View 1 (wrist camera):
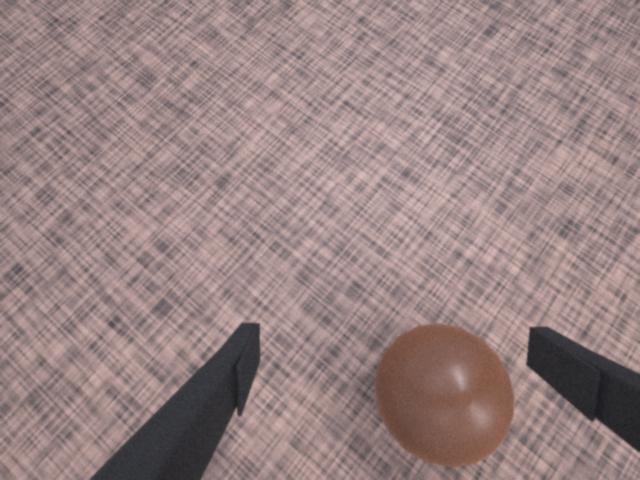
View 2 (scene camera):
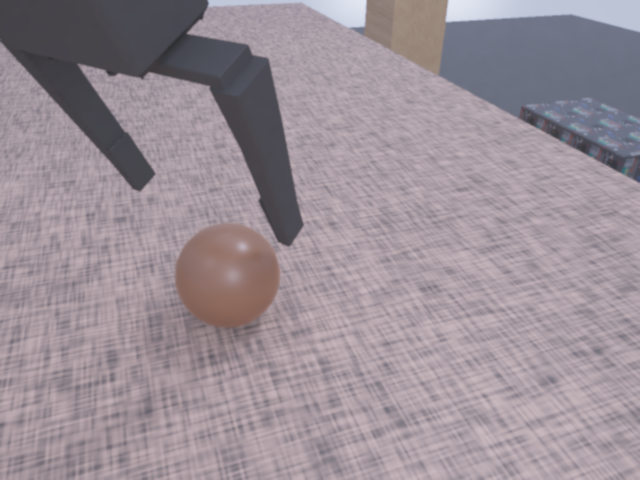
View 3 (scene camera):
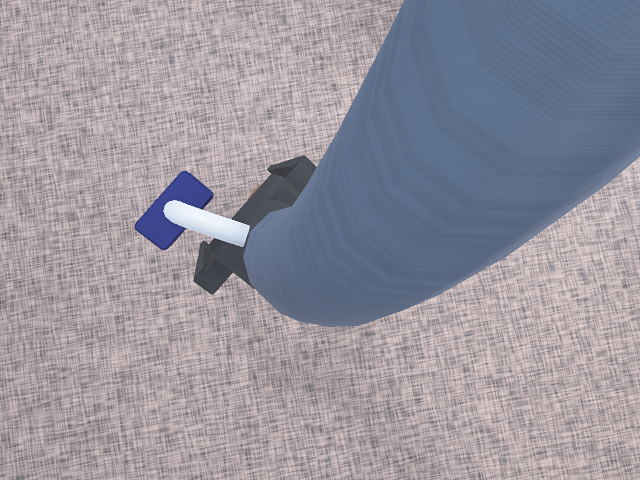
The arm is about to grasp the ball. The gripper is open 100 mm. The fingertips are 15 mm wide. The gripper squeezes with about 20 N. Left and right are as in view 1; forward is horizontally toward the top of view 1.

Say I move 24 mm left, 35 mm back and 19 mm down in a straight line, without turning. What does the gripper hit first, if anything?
The ball
